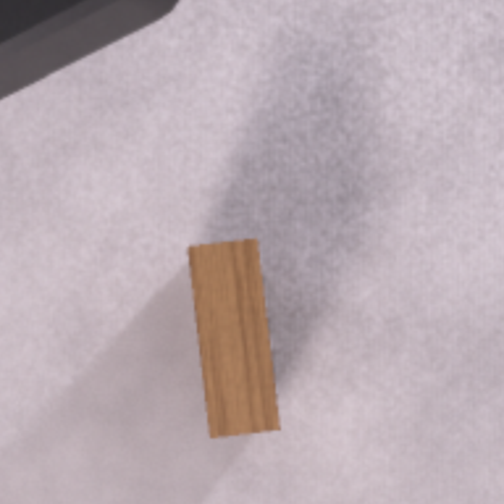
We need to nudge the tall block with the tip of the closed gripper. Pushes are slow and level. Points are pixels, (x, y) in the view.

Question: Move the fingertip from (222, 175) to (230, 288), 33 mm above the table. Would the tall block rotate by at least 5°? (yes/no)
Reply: no
